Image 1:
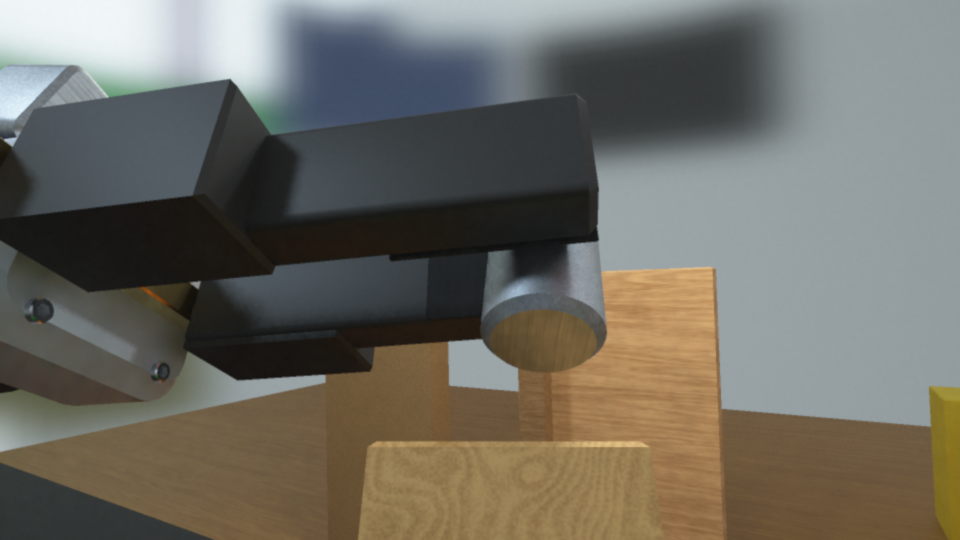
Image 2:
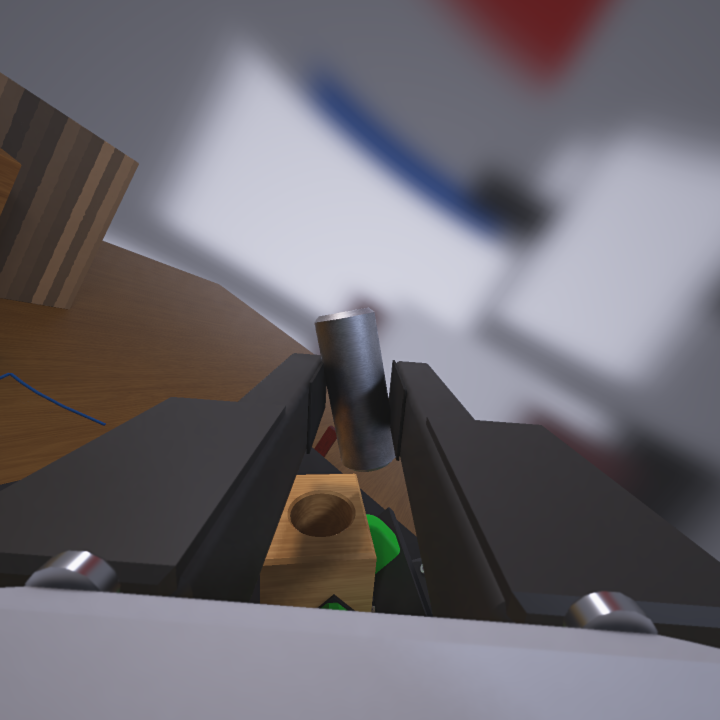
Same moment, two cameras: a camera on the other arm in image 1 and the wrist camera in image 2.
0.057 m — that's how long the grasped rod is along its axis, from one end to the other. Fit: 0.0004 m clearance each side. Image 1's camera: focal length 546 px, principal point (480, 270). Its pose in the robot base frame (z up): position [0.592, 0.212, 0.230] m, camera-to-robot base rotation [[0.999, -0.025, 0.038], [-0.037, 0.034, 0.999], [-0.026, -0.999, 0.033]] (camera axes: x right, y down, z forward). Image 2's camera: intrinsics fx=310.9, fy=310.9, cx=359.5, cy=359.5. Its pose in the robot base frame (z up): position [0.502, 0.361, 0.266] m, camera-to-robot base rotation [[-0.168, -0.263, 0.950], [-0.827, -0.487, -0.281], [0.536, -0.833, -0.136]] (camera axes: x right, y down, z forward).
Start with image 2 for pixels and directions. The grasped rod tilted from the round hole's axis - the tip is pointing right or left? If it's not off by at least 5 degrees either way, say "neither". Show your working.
Tip at (369, 459)
50 mm back along its center line: (346, 331)
If it were straight, that would be at (381, 330)
The difference has a component of 34.2 px left
At about 2.82 px/mm, that's 34.2 / 2.82 = 12.1 mm
Its tail end leans asin(12.1 / 50) = 14° that way, so its tip points right
=> right
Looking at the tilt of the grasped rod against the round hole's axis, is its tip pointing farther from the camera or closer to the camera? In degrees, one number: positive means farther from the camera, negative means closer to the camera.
-3
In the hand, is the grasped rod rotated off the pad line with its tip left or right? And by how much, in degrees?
right, 14 degrees
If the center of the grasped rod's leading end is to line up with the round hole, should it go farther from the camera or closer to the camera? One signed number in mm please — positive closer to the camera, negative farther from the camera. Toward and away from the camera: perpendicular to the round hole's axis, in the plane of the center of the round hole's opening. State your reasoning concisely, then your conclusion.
Image 2: tip at (369, 459), round hole at (321, 511)
Image 1: tip at (542, 343), round hole at (494, 460)
Let g be the gap along the axis, d the offset away from image 2's camera, and s the offset to the right in image 2
s ≈ 16.5 mm
In image 2 it looks 18.1 mm out along the axis: 0.78 g + 0.62 d - 0.05 s = 18.1
In image 1 it looks 8.4 mm across the axis (right is positive): 0.99 d - 0.13 s = 8.4
Solving: g = 15.8 mm, d = 10.7 mm
=> 10.7
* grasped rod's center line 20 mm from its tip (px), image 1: (543, 260)
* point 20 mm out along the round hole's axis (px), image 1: (493, 357)
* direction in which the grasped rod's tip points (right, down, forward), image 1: [-0.08, 0.72, -0.69]
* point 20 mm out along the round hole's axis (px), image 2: (324, 461)
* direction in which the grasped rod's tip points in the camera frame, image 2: [0.17, 0.97, 0.16]
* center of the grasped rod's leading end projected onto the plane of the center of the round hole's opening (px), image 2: (366, 495)
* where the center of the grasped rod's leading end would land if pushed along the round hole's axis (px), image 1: (548, 437)
